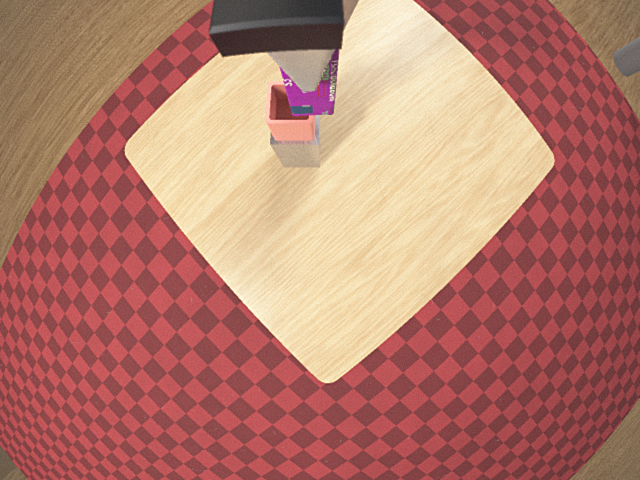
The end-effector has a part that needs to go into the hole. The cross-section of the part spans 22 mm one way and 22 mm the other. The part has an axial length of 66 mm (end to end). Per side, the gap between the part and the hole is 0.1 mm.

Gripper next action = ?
Turn the part 2 degrees clockwise, as seen from its top. Move the part 12.8 mm to the left and 3.0 mm away from the viewer. Then slide it straight in.
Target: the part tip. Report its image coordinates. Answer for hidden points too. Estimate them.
(312, 96)
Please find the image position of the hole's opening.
(289, 101)
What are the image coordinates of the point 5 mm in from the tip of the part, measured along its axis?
(312, 92)
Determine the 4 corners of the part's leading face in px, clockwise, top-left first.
(292, 79), (332, 78), (334, 114), (291, 116)
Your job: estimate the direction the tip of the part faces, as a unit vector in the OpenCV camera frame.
[0.01, -0.03, 1.00]
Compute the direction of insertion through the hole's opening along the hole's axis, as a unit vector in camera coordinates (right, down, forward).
[0.01, -0.03, 1.00]
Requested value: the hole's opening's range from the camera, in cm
18.5 cm
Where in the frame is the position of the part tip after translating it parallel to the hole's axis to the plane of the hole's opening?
(313, 102)
